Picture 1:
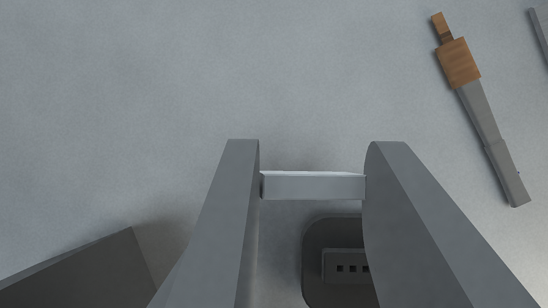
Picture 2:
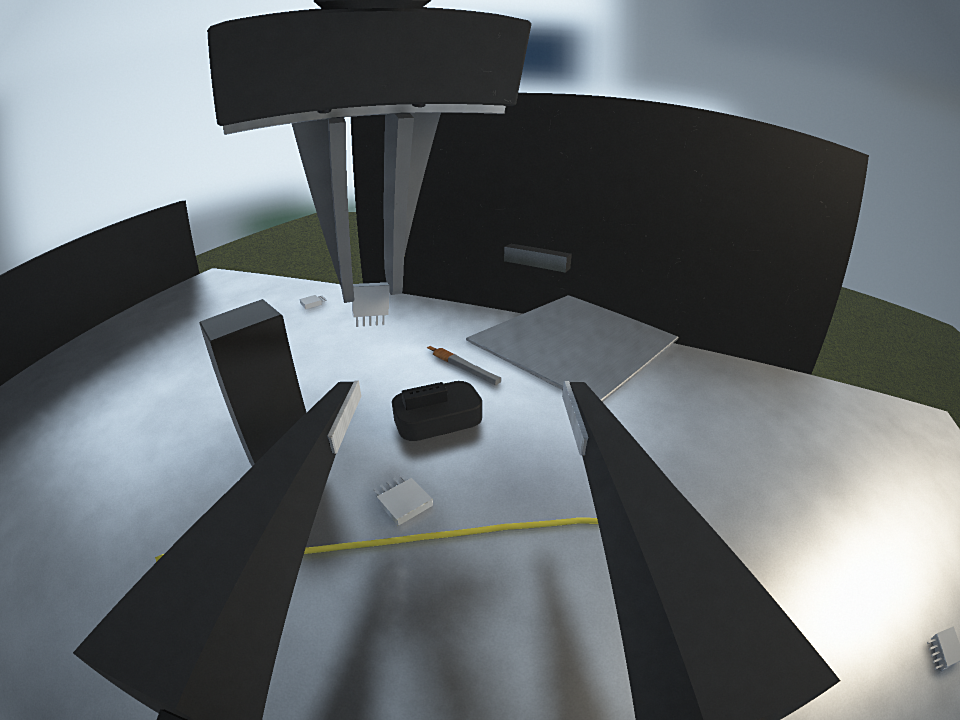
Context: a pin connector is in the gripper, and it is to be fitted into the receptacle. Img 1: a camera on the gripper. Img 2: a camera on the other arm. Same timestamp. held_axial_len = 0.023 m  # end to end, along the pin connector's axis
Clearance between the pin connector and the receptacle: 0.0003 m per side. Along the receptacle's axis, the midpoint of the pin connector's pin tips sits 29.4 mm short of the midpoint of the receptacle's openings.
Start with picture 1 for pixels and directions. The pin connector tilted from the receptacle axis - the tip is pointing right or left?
Left

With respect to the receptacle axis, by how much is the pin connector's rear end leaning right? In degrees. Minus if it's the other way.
6.6

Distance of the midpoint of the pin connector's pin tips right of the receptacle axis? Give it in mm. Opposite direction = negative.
-20.1

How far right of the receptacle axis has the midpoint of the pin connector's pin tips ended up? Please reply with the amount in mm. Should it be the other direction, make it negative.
-20.1

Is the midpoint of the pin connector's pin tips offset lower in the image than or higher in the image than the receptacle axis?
Higher

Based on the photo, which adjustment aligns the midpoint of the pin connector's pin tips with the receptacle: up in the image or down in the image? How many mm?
Down, 25.8 mm

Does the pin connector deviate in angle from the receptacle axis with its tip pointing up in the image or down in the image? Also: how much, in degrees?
Up, 0.2 degrees
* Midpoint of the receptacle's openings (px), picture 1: (365, 269)
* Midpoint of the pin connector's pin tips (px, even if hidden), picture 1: (295, 180)
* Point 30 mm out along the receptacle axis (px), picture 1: (388, 299)
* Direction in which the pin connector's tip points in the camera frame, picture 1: [-0.12, 0.00, 0.99]
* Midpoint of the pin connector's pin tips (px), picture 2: (370, 325)
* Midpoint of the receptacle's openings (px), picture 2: (424, 390)
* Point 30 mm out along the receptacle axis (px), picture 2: (420, 338)
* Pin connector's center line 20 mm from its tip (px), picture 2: (370, 289)
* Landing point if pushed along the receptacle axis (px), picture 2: (376, 373)
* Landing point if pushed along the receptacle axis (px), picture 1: (292, 175)

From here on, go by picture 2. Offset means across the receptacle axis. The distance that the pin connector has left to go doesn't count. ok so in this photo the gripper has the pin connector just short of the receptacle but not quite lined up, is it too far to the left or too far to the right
too far to the left
